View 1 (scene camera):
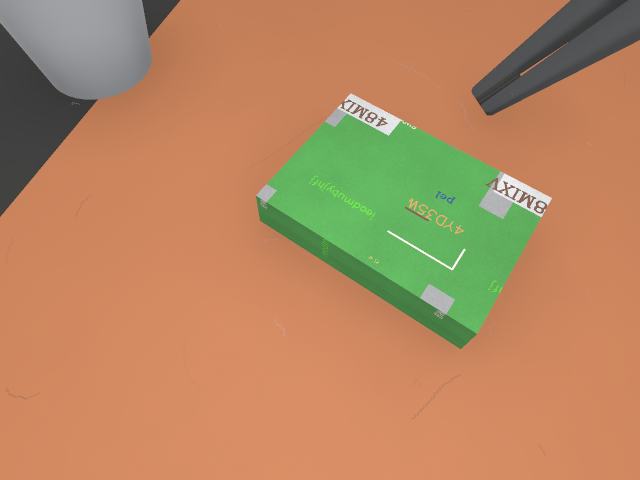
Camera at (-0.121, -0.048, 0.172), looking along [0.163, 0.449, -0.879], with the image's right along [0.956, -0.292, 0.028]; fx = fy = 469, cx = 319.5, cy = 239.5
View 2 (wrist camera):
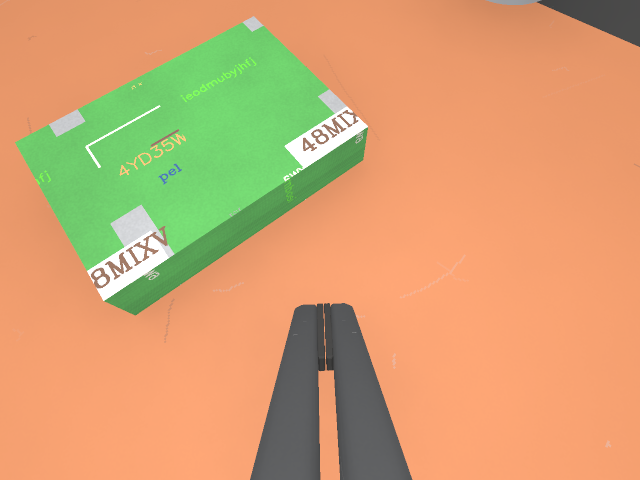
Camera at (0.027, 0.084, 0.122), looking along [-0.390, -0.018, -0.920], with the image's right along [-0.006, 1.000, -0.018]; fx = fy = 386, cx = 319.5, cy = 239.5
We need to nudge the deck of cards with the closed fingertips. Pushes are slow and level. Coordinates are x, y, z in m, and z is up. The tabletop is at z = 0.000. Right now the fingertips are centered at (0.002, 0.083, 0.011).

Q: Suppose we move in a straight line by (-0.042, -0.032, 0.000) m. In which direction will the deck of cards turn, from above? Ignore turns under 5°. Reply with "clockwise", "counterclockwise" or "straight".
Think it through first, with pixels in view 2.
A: The push goes from (323, 309) to (228, 184).
In view 2, it goes mostly up.
The center of mass is at (200, 151).
The push's line passes through the center of mass.
Pushing up, through the center of mass, slides it with almost no turn.
Answer: straight
